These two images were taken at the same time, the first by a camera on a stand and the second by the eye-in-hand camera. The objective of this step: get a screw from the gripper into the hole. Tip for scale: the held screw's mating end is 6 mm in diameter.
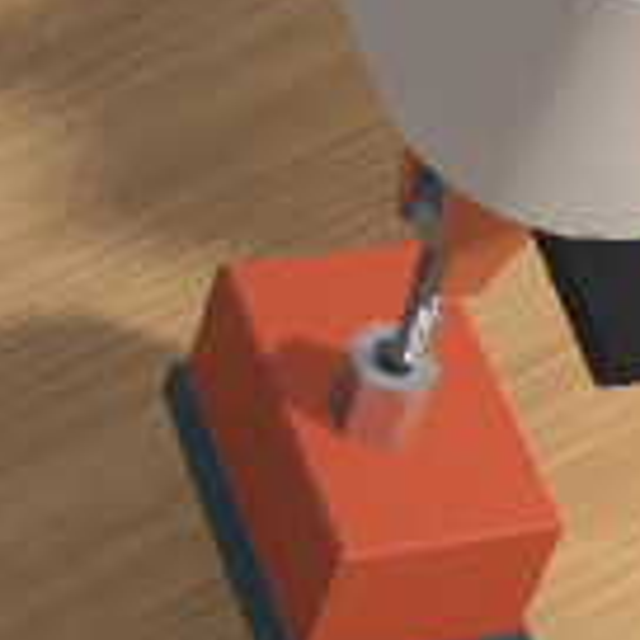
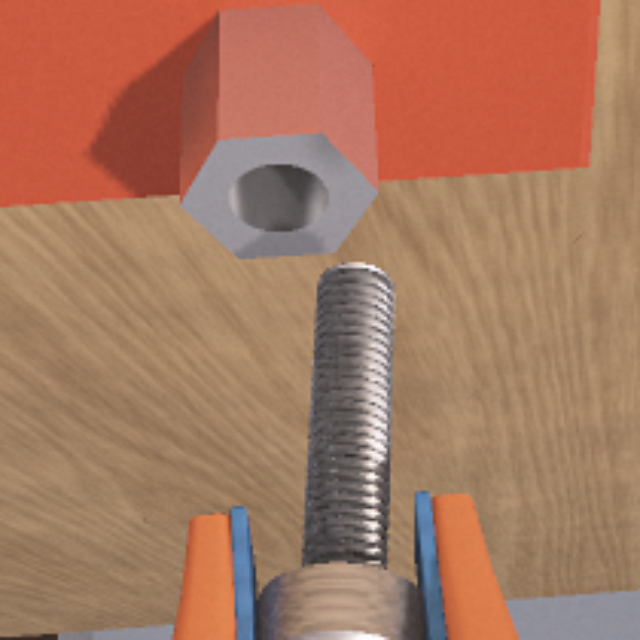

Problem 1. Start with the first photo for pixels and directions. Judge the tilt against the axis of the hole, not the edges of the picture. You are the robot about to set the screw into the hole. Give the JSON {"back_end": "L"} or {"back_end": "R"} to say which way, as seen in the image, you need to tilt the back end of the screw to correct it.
{"back_end": "R"}

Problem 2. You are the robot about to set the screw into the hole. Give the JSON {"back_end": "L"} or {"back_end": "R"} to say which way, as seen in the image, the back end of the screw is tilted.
{"back_end": "L"}

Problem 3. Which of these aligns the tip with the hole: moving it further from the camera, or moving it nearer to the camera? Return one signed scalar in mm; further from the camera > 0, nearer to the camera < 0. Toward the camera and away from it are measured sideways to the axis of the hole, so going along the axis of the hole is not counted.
+5

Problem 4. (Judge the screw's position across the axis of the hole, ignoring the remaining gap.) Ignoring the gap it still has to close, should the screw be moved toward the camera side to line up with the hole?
No
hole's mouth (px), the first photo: (393, 356)
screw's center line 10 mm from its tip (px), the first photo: (422, 308)
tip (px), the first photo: (408, 353)
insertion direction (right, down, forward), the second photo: [-0.04, -0.84, 0.54]
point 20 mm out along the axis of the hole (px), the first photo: (425, 273)
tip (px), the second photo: (356, 285)
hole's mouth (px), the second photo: (279, 198)
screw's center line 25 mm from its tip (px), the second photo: (344, 572)
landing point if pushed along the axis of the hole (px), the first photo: (395, 385)
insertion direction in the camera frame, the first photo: [-0.27, 0.73, 0.62]
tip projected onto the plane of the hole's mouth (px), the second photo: (352, 208)
